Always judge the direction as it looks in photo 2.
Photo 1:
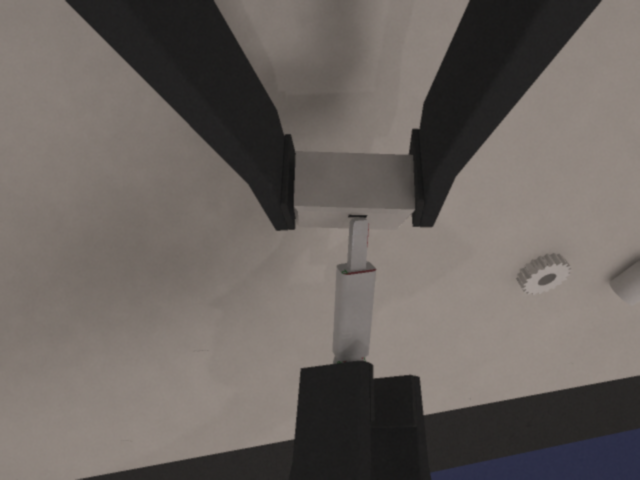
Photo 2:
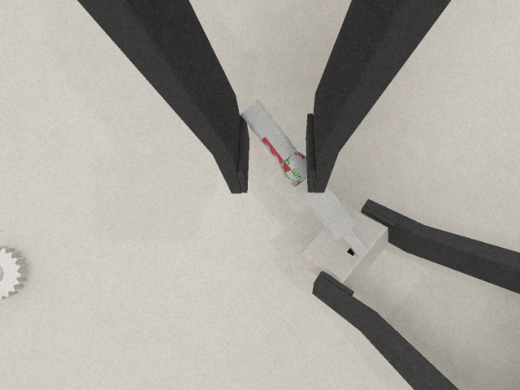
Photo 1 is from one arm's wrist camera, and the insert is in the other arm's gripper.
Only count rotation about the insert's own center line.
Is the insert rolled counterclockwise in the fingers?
Yes

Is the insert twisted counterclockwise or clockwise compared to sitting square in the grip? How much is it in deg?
18 degrees counterclockwise
